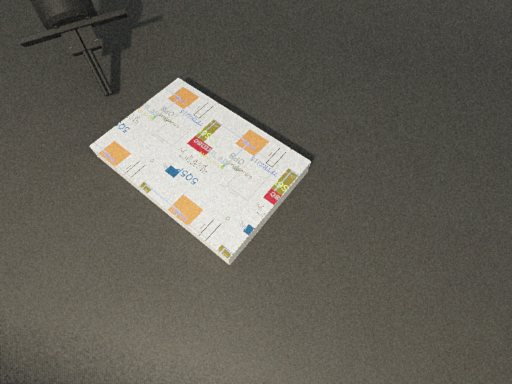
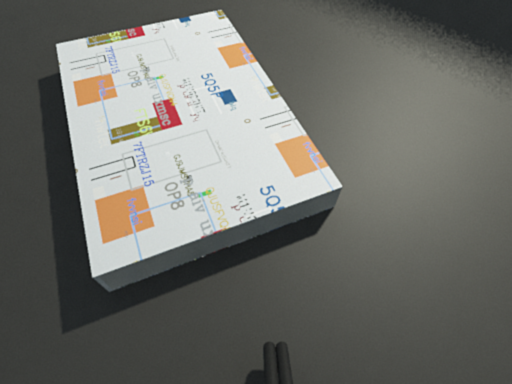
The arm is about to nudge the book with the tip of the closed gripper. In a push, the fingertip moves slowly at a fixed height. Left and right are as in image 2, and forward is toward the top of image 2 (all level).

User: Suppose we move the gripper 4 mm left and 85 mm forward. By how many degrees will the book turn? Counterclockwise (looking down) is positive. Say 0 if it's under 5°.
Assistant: 7
